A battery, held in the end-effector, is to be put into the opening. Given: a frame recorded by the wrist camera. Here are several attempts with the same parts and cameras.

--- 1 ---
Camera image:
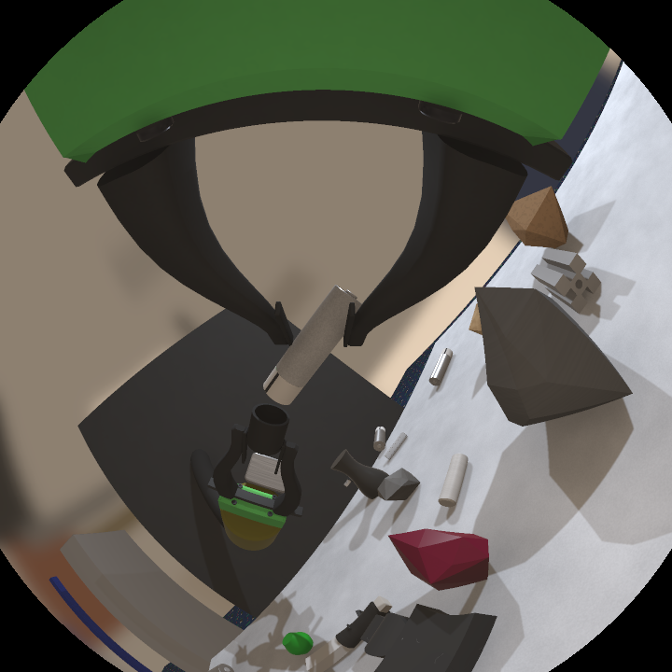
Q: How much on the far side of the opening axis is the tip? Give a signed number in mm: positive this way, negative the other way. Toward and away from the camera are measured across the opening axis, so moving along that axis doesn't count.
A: 1.8
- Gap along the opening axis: 13.1 mm

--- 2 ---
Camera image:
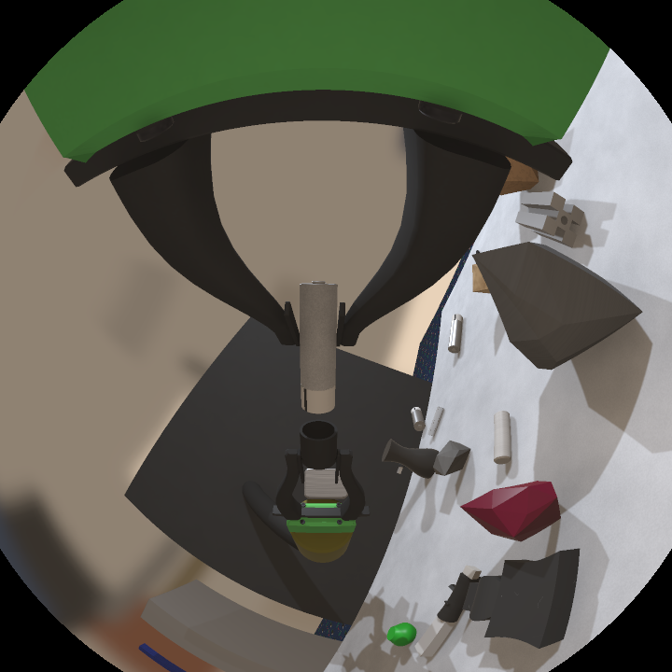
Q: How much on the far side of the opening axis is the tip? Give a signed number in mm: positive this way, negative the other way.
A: 0.0
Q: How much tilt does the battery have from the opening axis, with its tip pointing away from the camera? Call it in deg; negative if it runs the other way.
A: 0
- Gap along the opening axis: 16.0 mm

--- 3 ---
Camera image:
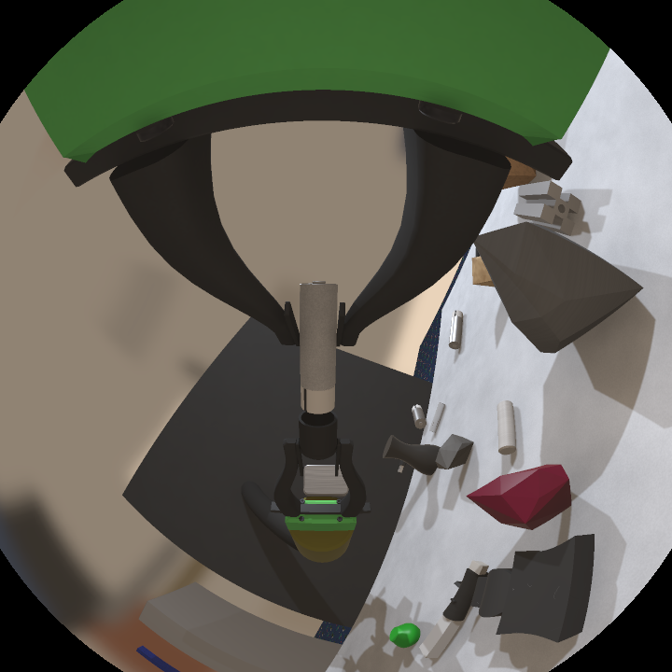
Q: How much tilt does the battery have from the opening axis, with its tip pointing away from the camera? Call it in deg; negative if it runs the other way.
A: 0
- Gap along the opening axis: 7.1 mm

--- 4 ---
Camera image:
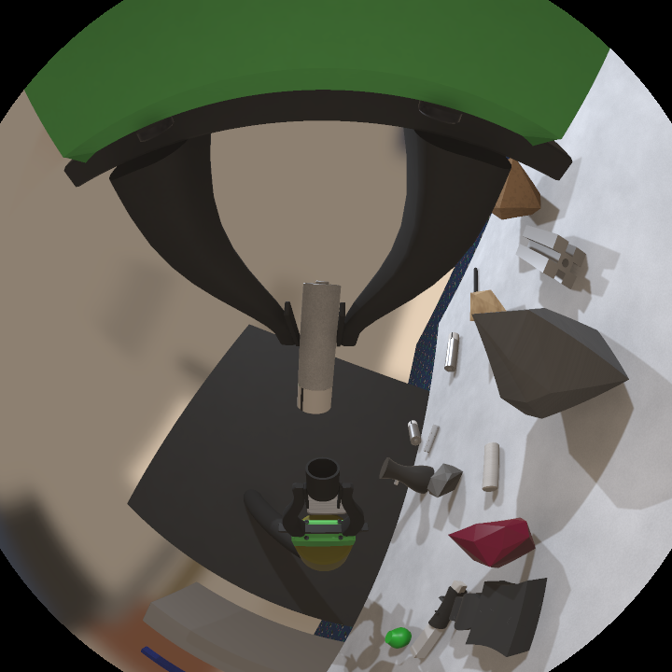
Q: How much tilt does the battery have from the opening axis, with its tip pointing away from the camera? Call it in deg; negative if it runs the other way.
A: -1
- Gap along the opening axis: 46.4 mm

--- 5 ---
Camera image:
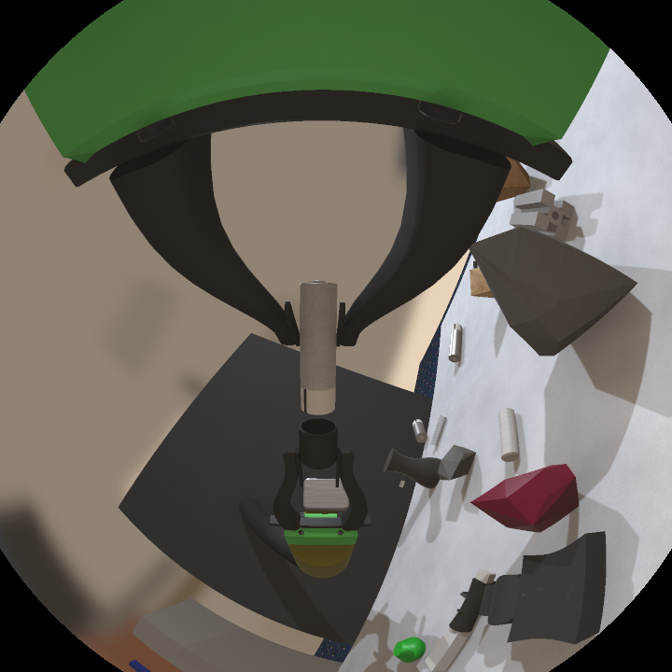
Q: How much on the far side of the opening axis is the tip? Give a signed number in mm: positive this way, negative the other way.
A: 0.0
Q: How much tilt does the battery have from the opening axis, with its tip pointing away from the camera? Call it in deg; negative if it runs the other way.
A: 1
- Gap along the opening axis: 11.1 mm

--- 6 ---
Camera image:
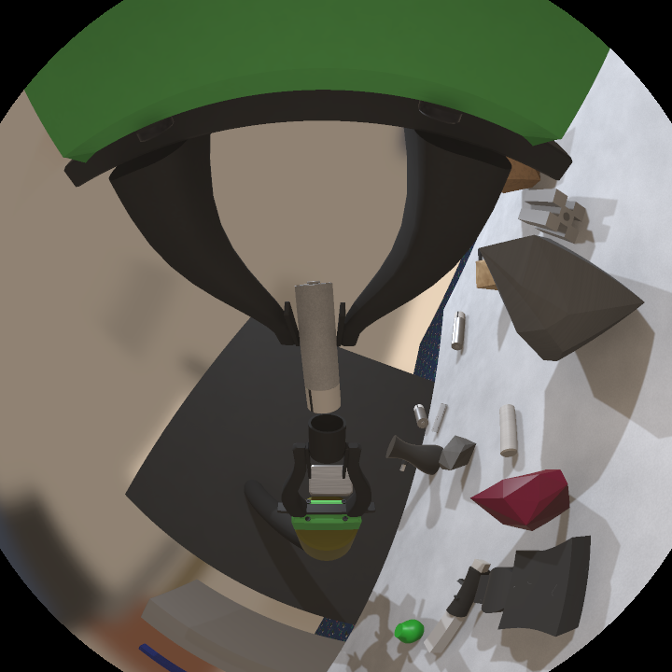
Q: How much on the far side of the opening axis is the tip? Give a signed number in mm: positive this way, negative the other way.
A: -0.9
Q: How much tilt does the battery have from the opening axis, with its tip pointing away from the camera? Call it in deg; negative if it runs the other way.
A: 0
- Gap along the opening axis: 11.8 mm

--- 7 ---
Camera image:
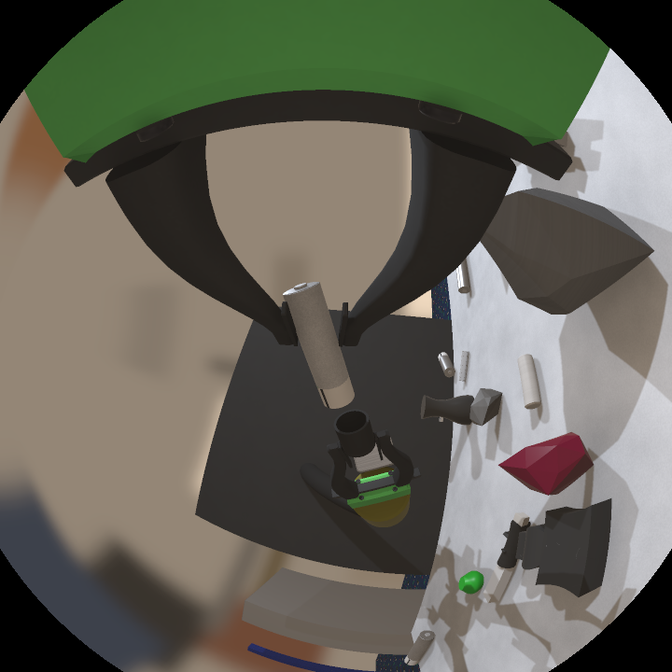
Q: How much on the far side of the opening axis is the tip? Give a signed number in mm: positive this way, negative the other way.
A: 1.3
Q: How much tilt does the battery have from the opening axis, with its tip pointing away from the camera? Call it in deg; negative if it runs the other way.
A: 0
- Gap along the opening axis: 18.1 mm

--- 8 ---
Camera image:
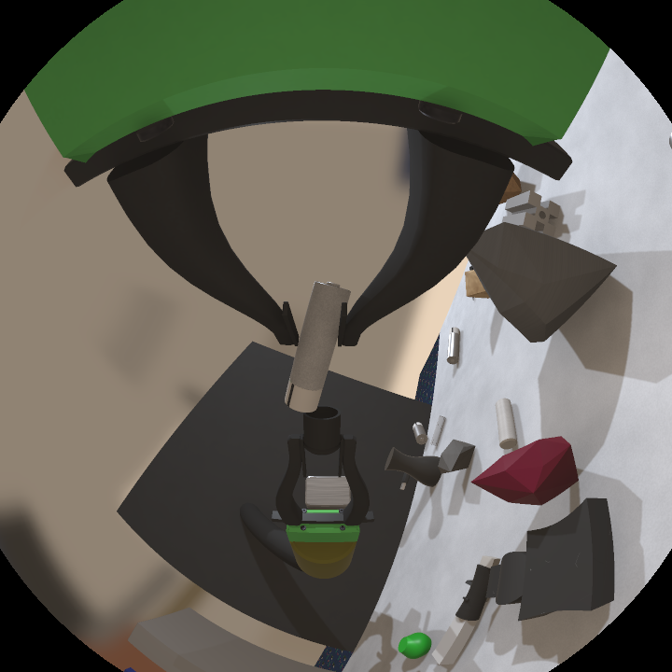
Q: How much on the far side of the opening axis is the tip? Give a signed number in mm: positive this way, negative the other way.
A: -6.0
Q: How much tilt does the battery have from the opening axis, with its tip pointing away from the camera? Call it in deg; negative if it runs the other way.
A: 8
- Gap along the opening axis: 7.4 mm
